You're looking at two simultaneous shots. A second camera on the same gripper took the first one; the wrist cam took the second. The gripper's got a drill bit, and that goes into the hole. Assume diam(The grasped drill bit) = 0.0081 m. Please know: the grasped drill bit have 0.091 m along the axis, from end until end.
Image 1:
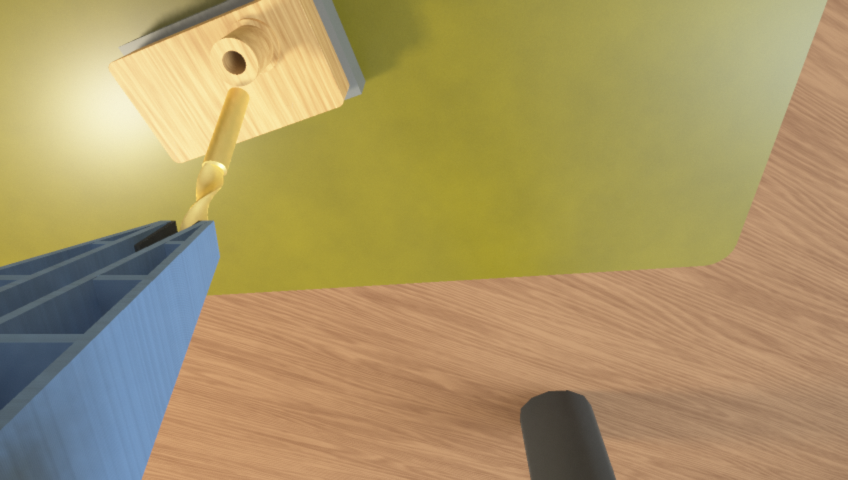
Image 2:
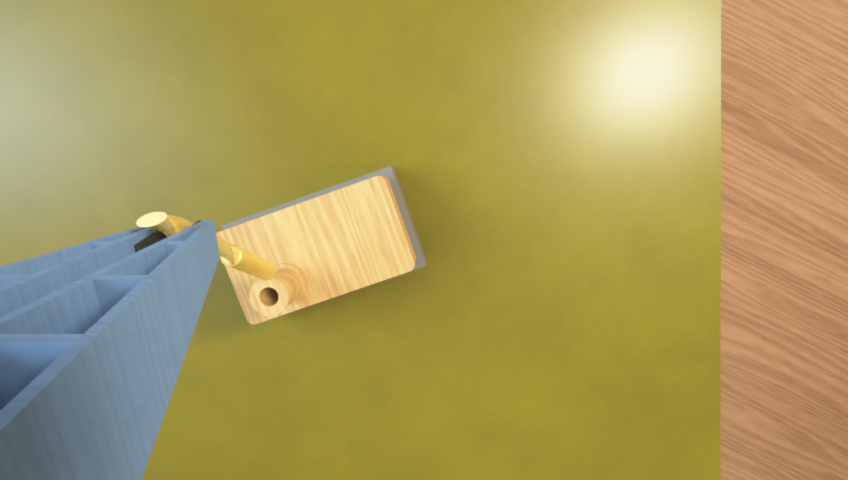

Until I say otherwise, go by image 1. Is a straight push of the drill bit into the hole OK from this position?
No. Swing the drill bit's back end 19 degrees up in the image, pivoting on its leading end. Shift the drill bit 12 mm up in the image. Then push it straight in.
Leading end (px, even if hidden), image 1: (239, 94)
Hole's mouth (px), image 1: (234, 62)
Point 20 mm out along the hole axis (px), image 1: (215, 78)
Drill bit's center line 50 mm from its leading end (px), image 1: (207, 190)
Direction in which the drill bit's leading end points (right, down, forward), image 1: [-0.02, -0.81, 0.58]
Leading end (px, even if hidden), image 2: (267, 271)
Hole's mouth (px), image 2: (268, 296)
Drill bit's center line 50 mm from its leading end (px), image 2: (219, 249)
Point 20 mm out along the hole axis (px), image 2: (252, 308)
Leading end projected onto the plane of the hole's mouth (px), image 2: (268, 271)
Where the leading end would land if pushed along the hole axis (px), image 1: (240, 93)
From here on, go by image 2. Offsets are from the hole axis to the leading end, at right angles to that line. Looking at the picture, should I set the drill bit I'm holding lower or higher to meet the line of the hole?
lower
